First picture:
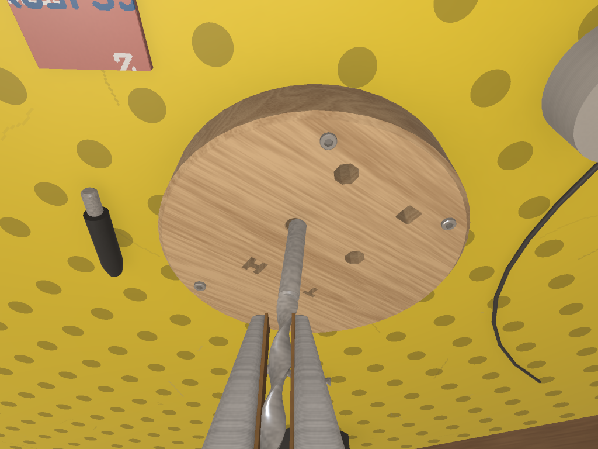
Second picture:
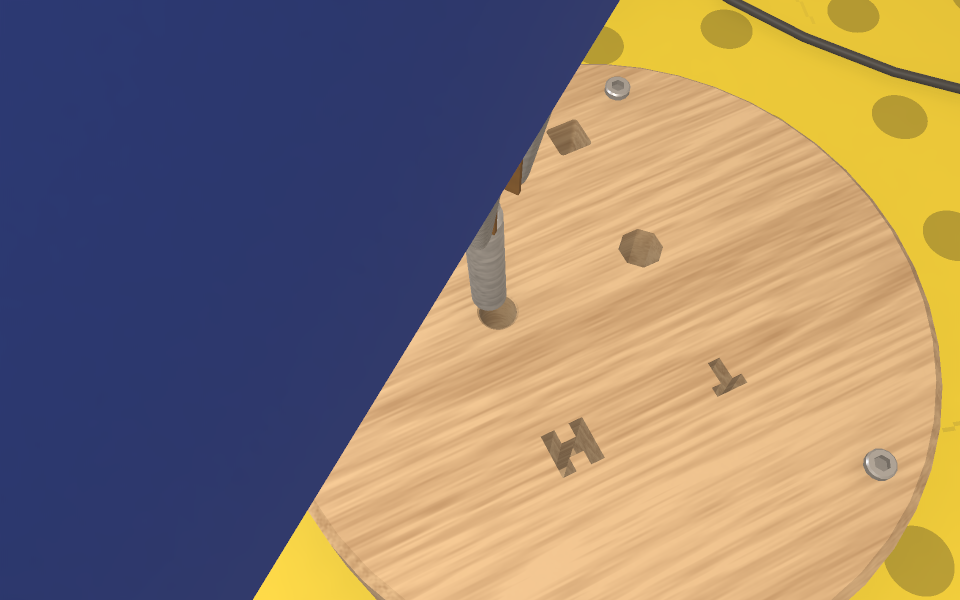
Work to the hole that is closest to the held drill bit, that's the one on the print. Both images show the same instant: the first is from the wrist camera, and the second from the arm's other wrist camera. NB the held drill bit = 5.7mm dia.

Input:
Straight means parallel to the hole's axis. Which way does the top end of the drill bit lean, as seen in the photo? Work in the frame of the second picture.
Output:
Left
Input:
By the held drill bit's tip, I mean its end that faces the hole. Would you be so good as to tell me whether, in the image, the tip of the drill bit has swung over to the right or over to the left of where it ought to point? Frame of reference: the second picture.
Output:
It has swung 2° over to the right.
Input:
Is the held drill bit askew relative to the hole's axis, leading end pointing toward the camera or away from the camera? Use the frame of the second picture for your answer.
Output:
away
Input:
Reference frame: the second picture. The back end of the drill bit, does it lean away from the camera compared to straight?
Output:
No
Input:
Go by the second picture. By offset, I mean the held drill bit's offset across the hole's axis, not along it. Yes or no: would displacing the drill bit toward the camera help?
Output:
Yes
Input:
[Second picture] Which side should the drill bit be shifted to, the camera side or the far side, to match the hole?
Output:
The camera side, 1.9 mm.
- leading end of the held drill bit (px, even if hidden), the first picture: (298, 224)
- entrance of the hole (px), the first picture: (294, 225)
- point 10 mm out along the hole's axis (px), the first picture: (294, 247)
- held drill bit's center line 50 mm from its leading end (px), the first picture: (278, 377)
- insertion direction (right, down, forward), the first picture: [0.00, -0.68, 0.73]
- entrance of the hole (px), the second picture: (497, 310)
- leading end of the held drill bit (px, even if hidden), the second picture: (489, 295)
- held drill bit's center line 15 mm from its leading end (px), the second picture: (485, 257)
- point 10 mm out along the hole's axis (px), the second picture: (498, 282)
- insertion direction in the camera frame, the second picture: [0.01, 0.45, 0.89]
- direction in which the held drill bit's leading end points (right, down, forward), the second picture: [0.04, 0.37, 0.93]
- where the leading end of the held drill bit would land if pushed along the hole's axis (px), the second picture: (489, 300)
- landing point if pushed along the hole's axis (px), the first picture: (298, 220)
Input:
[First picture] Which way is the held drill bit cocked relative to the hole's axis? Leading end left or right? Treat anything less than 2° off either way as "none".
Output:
right
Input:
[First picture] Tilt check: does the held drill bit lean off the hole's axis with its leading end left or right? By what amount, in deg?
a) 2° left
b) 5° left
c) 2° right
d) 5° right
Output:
d
